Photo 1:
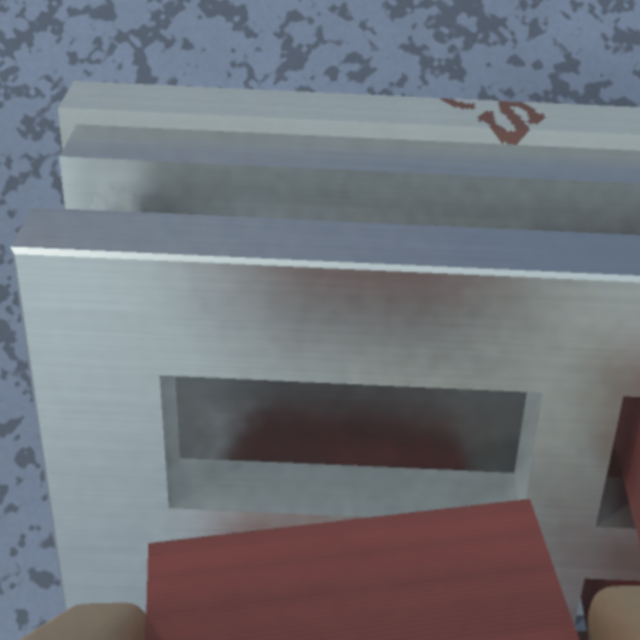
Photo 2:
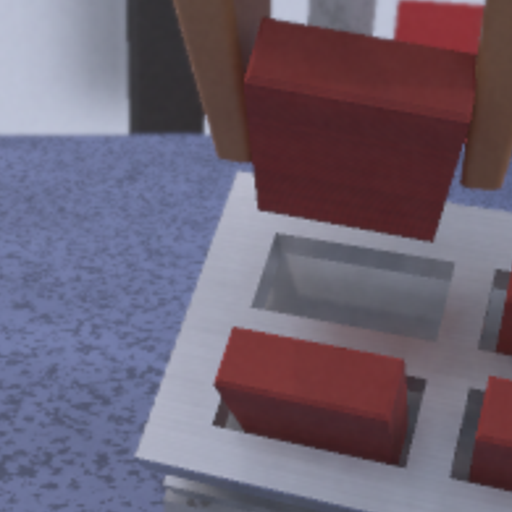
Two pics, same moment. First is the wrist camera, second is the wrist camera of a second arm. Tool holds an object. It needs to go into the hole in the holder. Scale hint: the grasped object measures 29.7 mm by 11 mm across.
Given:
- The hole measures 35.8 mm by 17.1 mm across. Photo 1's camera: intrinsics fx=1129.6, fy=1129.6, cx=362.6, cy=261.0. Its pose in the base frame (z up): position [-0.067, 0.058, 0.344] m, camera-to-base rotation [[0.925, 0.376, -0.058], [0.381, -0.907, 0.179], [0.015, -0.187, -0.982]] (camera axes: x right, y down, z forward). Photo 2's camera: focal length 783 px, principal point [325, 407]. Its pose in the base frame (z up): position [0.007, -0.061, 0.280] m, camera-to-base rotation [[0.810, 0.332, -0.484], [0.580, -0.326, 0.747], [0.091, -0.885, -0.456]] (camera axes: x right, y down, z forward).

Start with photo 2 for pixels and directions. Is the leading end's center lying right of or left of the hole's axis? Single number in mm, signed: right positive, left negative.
2.1
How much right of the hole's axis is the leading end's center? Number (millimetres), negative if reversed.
2.1
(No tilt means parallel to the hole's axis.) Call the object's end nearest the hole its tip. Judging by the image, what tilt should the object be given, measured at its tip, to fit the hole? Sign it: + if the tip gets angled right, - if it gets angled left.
8°
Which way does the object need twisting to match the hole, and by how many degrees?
Clockwise, 4°
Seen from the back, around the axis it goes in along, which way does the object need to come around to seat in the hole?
Clockwise
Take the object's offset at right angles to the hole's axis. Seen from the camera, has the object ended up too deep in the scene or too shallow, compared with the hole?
Too deep
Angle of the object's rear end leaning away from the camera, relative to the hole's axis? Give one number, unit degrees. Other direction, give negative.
-5
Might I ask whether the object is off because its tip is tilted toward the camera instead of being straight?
No
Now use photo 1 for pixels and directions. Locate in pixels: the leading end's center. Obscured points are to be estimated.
[343, 561]
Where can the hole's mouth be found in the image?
[348, 452]
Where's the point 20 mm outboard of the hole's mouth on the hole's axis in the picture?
[340, 617]
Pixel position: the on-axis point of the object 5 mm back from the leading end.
[351, 611]
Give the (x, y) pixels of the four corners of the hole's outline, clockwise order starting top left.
[159, 375], [542, 392], [521, 523], [168, 508]
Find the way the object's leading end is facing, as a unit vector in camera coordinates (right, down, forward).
[-0.13, -0.56, 0.82]
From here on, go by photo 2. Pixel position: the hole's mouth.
[352, 285]
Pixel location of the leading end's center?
[350, 200]
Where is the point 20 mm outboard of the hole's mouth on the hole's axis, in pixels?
[342, 224]
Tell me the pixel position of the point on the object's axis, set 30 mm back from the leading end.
[363, 76]
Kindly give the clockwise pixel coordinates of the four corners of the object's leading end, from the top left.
[275, 162], [437, 192], [428, 240], [263, 209]
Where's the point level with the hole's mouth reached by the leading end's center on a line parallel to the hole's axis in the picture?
[359, 260]
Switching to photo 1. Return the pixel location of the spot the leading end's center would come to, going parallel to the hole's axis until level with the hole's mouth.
[350, 408]
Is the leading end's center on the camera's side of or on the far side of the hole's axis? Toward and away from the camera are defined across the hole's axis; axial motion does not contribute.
Camera's side
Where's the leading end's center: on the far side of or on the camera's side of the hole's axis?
Camera's side
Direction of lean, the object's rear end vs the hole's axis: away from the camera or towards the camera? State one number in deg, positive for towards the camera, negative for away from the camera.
-1
